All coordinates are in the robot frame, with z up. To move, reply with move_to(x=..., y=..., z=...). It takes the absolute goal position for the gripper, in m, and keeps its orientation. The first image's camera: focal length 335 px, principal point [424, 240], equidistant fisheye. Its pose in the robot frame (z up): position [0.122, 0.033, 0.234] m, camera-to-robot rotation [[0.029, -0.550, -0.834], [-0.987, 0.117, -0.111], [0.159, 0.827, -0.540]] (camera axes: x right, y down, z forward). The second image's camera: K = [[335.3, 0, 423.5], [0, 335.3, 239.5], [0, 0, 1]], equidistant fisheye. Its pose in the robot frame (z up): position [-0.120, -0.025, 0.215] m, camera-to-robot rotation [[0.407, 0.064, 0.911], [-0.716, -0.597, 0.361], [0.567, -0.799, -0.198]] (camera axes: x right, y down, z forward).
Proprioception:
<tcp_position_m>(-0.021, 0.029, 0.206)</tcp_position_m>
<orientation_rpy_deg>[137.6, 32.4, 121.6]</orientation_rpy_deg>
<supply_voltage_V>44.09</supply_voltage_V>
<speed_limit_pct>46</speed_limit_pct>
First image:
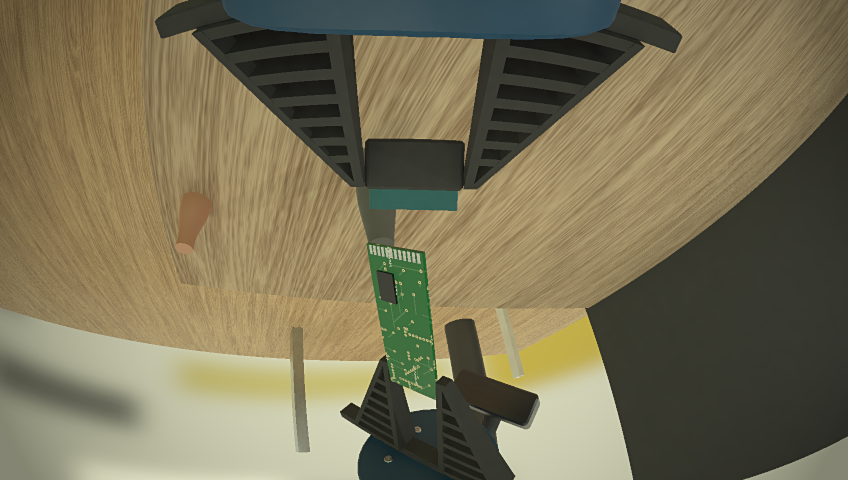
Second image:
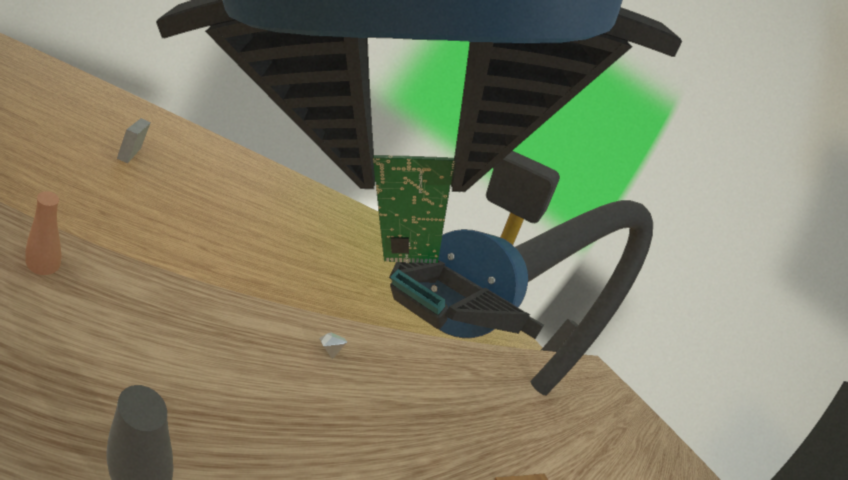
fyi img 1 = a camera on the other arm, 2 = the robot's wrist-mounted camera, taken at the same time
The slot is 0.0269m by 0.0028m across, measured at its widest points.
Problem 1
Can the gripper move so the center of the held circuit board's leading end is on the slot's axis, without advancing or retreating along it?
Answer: move_to(x=-0.024, y=0.022, z=0.203)
